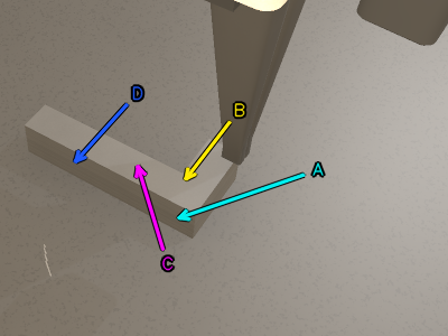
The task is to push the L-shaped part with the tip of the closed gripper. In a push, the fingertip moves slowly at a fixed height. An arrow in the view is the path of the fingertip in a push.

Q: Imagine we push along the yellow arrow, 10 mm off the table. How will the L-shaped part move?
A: It slides, and turns clockwise by about 20° (seen from above).
